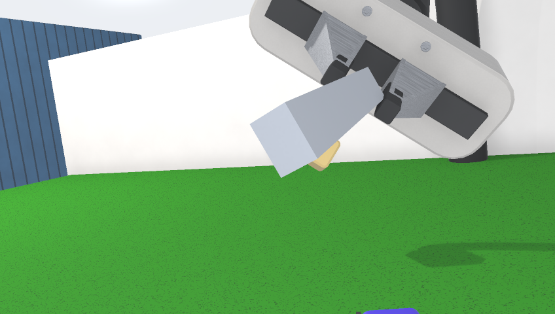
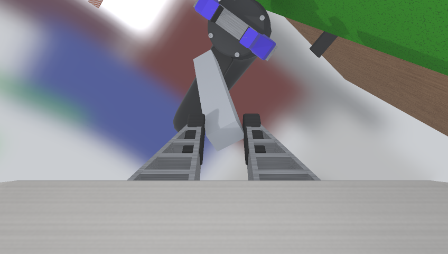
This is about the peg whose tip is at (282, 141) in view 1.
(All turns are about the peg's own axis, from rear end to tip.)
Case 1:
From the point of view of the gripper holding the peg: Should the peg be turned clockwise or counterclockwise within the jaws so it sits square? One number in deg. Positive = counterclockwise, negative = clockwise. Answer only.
-27
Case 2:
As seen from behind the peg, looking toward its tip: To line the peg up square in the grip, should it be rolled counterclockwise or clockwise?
clockwise
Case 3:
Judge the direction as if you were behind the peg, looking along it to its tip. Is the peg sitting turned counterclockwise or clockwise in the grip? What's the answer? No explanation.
counterclockwise
